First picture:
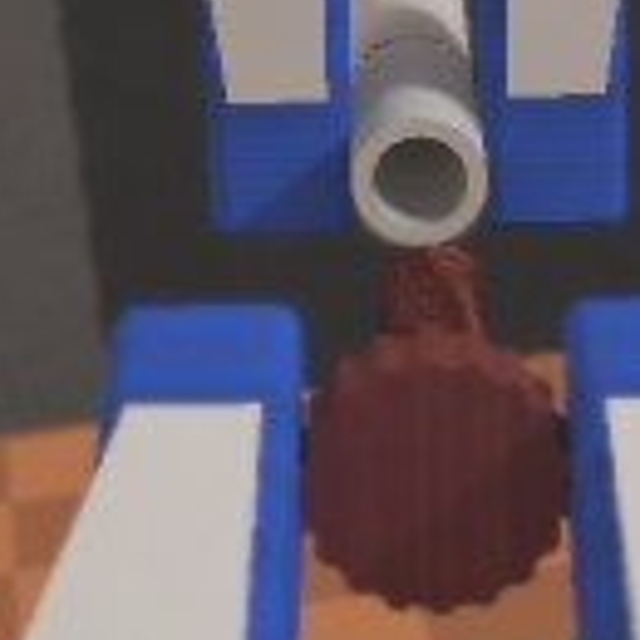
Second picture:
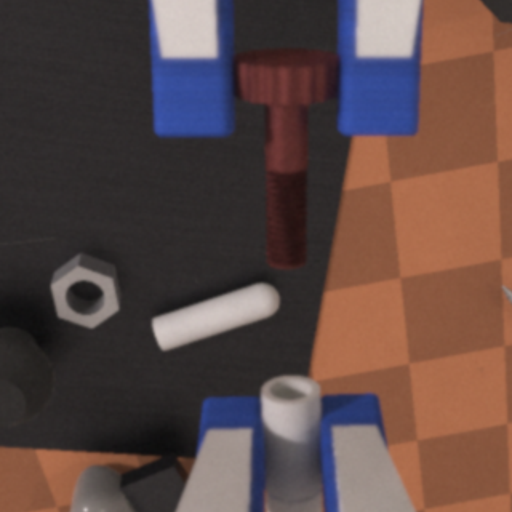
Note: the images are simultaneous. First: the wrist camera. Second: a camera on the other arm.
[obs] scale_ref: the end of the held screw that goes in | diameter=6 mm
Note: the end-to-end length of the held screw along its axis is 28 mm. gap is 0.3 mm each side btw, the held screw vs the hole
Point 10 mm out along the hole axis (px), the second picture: [289, 331]
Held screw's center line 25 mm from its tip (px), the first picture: [434, 461]
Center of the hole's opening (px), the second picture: [290, 389]
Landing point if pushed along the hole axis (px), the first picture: [420, 161]
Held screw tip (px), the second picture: [286, 262]
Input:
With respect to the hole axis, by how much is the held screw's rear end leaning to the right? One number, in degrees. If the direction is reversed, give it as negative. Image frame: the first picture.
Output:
-1
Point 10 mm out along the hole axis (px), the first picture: [424, 237]
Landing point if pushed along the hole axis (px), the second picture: [290, 394]
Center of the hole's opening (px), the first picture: [419, 182]
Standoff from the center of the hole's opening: 21.8 mm
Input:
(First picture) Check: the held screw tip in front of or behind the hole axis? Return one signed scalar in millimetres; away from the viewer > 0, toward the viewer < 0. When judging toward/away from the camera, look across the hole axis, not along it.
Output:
-1.5
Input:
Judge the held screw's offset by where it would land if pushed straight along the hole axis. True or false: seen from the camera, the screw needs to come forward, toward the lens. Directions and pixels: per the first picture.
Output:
False
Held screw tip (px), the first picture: [431, 286]
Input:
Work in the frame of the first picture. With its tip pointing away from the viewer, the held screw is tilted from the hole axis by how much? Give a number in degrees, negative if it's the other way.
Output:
1
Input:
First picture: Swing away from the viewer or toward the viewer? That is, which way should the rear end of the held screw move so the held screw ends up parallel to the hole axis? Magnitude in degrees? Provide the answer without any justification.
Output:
Away, 1 degree
